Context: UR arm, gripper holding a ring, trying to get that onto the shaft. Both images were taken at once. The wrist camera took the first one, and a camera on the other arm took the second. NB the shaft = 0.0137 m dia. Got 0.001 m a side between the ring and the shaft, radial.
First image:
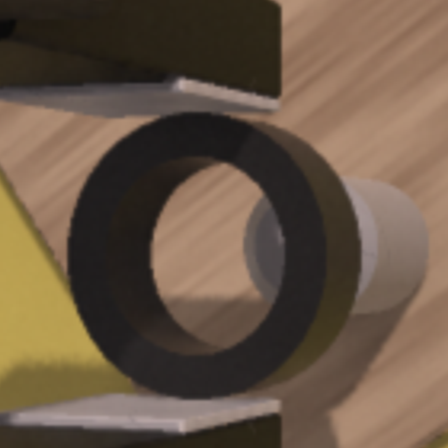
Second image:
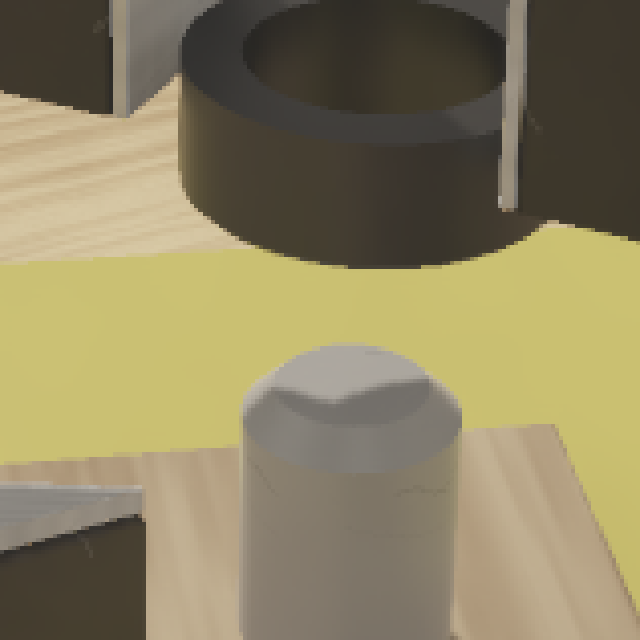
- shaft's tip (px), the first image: (301, 245)
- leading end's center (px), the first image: (235, 255)
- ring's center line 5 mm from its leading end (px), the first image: (209, 255)
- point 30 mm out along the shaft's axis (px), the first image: (148, 244)
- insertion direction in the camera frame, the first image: [0.33, 0.00, 0.94]
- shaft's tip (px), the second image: (352, 384)
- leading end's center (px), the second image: (373, 176)
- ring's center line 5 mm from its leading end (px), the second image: (376, 99)
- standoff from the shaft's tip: 14.5 mm
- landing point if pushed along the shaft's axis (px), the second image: (365, 388)
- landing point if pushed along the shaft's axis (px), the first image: (301, 255)
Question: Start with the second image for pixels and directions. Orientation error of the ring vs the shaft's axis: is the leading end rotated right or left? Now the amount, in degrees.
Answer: 0 degrees
